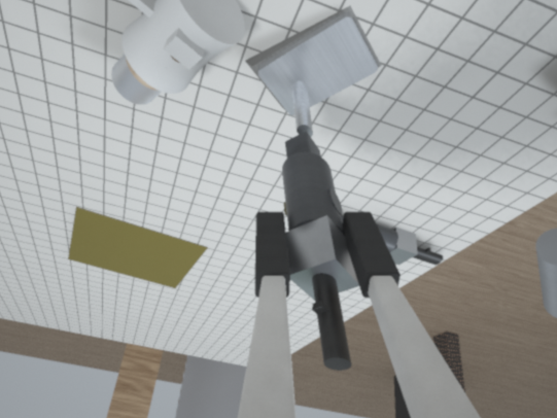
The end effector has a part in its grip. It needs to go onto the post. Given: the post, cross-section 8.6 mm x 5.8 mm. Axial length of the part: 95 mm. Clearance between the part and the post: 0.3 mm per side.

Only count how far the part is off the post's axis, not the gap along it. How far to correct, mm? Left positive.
-1.6 mm
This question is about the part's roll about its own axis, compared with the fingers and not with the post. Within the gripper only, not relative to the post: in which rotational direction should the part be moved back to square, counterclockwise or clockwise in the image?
Clockwise
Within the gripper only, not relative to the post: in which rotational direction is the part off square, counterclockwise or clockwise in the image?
Counterclockwise
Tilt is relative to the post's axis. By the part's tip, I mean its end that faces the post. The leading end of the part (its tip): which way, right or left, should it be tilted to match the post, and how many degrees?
Right, 2°
